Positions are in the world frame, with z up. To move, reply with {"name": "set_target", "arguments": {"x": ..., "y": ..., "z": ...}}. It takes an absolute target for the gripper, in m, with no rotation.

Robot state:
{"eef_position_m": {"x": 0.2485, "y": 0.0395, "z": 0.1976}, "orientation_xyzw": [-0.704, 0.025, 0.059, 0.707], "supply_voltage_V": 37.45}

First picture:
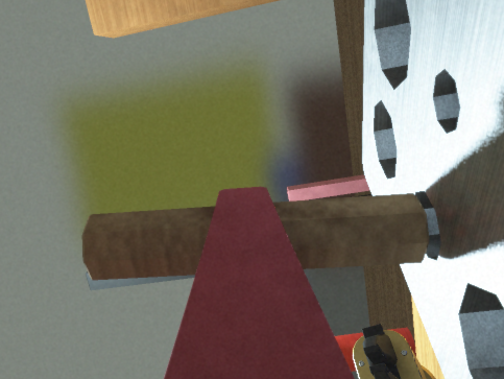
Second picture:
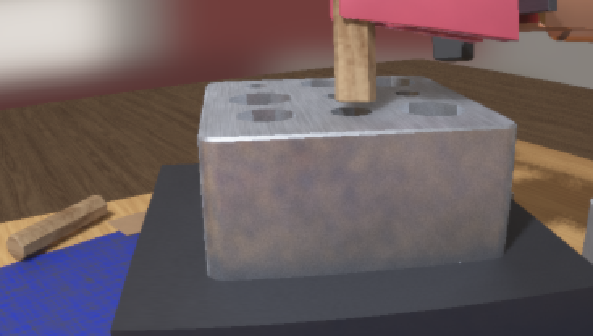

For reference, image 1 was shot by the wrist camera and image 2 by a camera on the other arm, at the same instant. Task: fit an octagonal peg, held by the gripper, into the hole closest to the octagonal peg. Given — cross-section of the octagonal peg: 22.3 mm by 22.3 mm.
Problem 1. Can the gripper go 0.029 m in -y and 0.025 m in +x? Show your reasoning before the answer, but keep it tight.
Now at {"x": 0.2485, "y": 0.0395, "z": 0.1976}
Move by {"x": 0.0250, "y": -0.0290, "z": 0.0000}
x: 0.2485 + 0.0250 = 0.2735
y: 0.0395 - 0.0290 = 0.0105
z: 0.1976 + 0.0000 = 0.1976
Answer: {"name": "set_target", "arguments": {"x": 0.2735, "y": 0.0105, "z": 0.1976}}
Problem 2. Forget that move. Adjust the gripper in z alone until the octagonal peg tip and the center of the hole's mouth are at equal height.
{"name": "set_target", "arguments": {"x": 0.2485, "y": 0.0395, "z": 0.1925}}
